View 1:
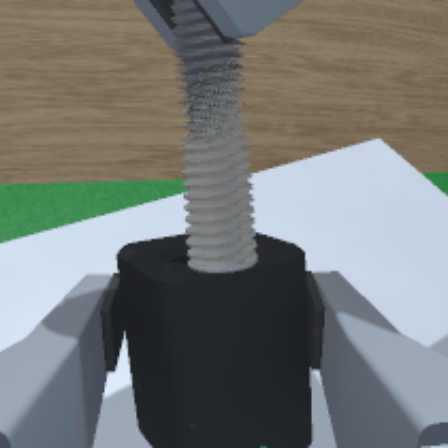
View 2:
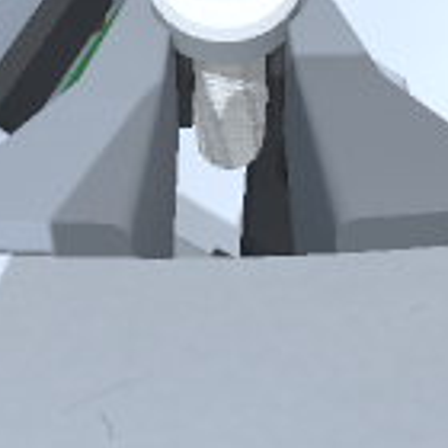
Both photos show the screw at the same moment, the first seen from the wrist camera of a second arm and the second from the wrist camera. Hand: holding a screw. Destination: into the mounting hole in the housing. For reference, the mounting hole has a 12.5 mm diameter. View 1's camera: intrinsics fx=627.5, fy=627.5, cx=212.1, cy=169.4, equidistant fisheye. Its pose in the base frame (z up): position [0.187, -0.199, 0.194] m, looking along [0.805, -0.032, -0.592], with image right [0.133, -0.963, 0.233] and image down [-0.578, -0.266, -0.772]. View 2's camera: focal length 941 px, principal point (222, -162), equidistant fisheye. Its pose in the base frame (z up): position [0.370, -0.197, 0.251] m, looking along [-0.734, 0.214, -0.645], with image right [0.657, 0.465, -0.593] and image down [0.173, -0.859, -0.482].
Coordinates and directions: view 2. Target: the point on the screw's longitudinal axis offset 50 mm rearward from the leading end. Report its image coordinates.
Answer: (226, 20)
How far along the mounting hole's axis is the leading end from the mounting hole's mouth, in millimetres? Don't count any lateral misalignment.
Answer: 1.4 mm
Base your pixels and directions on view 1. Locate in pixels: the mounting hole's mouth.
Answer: (199, 252)
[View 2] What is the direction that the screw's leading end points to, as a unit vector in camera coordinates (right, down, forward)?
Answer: [0.02, 0.59, 0.81]
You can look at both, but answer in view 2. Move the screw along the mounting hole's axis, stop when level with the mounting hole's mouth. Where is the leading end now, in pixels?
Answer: (229, 141)
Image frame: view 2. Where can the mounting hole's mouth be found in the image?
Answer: (318, 161)
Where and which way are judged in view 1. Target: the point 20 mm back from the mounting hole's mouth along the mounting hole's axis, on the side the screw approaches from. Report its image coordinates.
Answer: (190, 148)
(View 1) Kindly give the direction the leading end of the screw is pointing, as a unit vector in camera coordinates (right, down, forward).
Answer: [0.06, 0.99, 0.11]
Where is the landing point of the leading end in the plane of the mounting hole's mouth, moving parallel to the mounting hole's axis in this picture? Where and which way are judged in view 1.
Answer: (223, 272)
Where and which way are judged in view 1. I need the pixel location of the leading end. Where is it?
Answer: (222, 264)
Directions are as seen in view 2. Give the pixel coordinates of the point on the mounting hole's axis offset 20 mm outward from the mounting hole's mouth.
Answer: (329, 124)
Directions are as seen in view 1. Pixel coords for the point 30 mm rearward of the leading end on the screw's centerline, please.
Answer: (211, 82)
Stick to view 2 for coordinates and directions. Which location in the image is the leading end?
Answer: (229, 139)
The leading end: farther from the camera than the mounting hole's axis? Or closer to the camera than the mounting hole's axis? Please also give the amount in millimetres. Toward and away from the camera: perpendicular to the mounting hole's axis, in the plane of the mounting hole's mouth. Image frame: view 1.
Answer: Closer, 15.7 mm
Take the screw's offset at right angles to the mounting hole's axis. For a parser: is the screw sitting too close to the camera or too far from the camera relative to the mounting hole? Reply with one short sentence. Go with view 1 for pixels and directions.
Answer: It is too close to the camera.
